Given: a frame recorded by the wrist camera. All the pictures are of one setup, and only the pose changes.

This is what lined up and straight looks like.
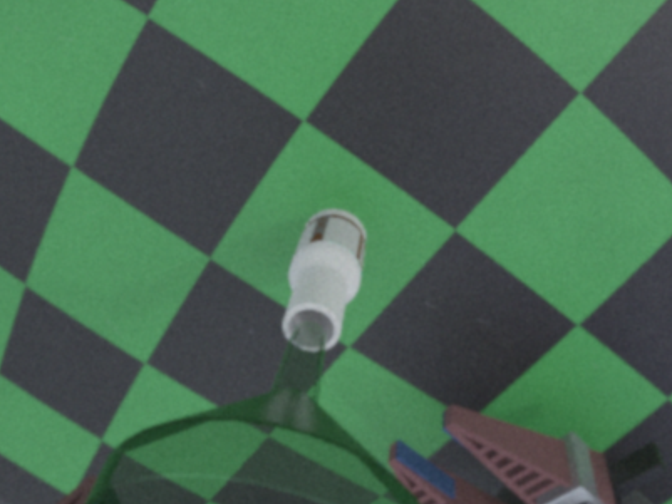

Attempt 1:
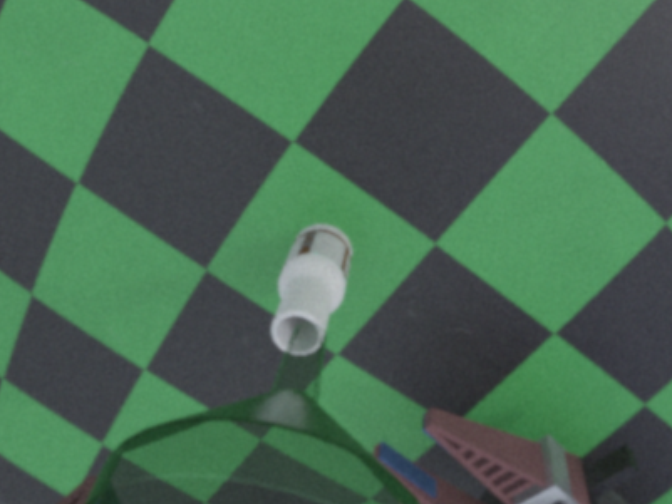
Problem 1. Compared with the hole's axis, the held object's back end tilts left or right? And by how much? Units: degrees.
0.5° right
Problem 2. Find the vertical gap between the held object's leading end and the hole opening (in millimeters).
11.8

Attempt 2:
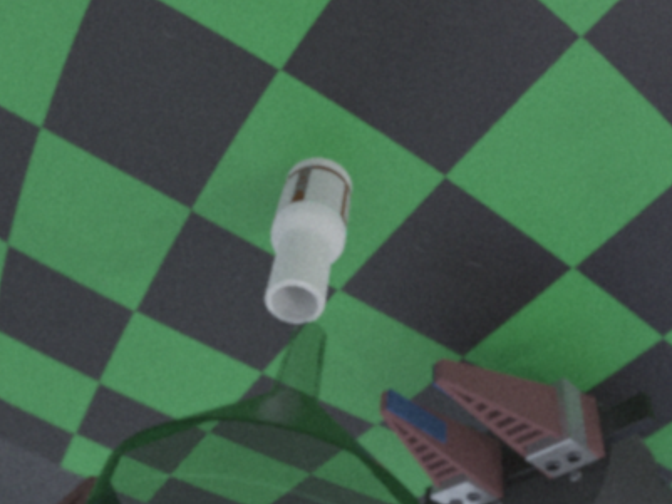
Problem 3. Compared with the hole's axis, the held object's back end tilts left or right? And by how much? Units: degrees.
3.2° left
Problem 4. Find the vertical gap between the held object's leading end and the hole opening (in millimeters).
4.0

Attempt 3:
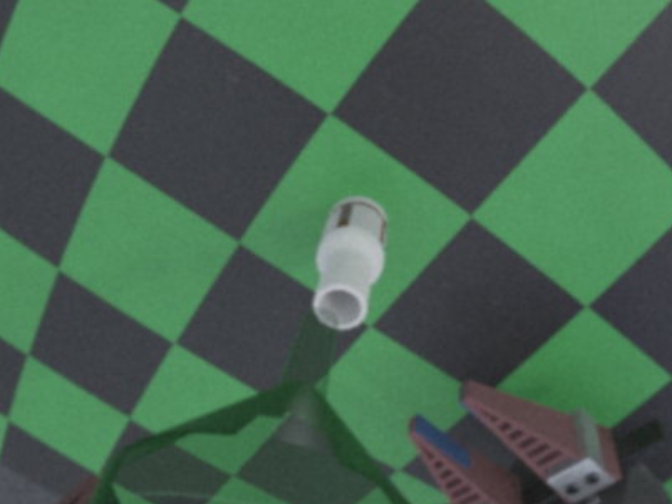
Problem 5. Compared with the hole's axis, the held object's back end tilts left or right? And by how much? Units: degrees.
1.1° left
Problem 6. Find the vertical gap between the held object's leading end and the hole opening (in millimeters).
15.9

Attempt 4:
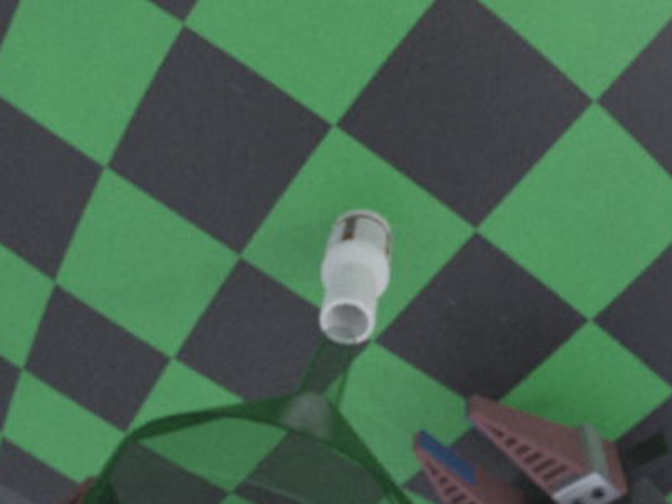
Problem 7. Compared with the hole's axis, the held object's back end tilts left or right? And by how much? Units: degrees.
6.6° left
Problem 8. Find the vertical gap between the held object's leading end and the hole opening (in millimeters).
12.2

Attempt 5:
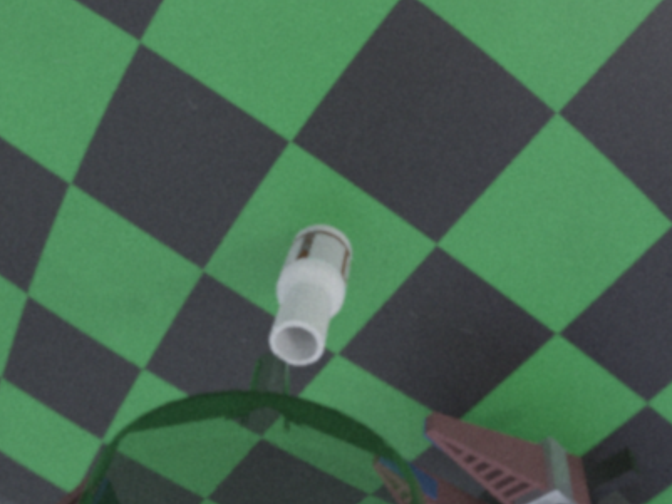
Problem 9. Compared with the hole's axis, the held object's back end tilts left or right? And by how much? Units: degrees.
5.1° right
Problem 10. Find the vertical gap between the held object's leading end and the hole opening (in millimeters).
9.4
